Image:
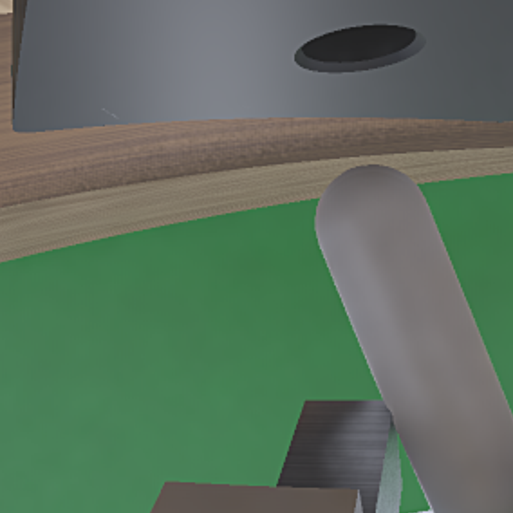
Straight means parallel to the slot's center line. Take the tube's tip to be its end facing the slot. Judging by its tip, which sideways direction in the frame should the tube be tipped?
Right
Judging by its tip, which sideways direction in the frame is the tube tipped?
Left
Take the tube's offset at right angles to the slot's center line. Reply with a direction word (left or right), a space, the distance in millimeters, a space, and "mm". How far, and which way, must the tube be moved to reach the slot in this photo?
right 3.2 mm
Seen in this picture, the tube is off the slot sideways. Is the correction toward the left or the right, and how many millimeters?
Toward the right, 3.2 mm
